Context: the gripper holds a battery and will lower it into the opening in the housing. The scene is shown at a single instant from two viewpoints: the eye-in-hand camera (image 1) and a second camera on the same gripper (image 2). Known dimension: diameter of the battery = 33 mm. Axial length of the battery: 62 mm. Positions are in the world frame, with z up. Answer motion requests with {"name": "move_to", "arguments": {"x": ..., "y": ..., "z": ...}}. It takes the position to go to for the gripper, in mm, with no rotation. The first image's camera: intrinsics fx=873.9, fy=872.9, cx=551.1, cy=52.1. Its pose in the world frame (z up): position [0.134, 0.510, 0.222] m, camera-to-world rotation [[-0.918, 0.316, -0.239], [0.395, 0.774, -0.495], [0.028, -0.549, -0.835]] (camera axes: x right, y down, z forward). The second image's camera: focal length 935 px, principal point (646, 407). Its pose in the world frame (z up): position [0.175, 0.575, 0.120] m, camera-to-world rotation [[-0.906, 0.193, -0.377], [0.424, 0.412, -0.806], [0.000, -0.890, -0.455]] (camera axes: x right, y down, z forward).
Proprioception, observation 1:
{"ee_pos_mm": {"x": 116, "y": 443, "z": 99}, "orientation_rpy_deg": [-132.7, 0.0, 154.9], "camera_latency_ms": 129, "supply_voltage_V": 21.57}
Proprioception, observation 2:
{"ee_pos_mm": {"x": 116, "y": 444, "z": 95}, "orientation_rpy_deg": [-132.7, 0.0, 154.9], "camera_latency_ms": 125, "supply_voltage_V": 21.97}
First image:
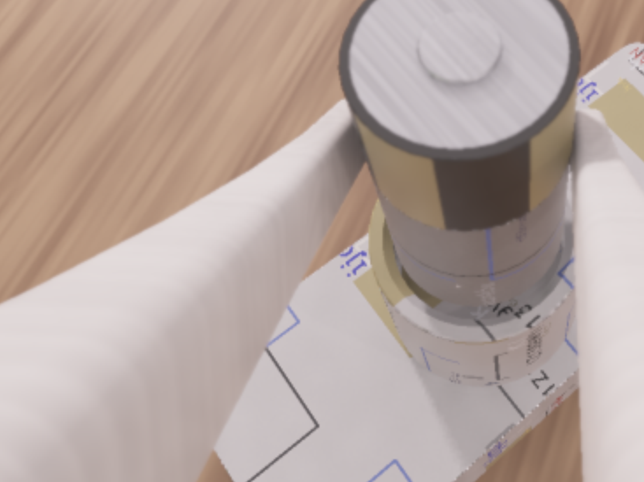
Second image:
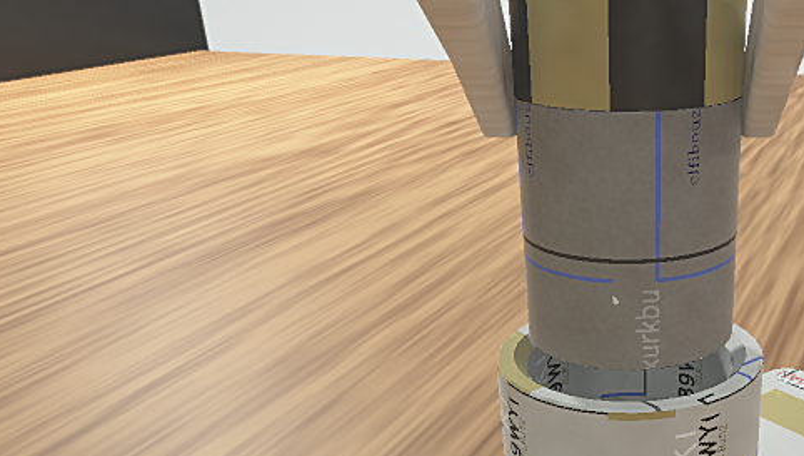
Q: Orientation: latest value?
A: [-132.7, 0.0, 154.9]
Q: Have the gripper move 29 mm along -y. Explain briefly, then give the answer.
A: Now at {"x": 116, "y": 444, "z": 95}
Move by {"x": 0, "y": -29, "z": 0}
x: 116 + 0 = 116
y: 444 - 29 = 415
z: 95 + 0 = 95
Answer: {"name": "move_to", "arguments": {"x": 116, "y": 415, "z": 95}}
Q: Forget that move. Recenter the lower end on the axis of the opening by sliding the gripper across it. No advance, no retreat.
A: {"name": "move_to", "arguments": {"x": 116, "y": 444, "z": 95}}
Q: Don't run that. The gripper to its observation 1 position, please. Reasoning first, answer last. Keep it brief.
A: Now at {"x": 116, "y": 444, "z": 95}
Move by {"x": 0, "y": -1, "z": 4}
x: 116 + 0 = 116
y: 444 - 1 = 443
z: 95 + 4 = 99
Answer: {"name": "move_to", "arguments": {"x": 116, "y": 443, "z": 99}}
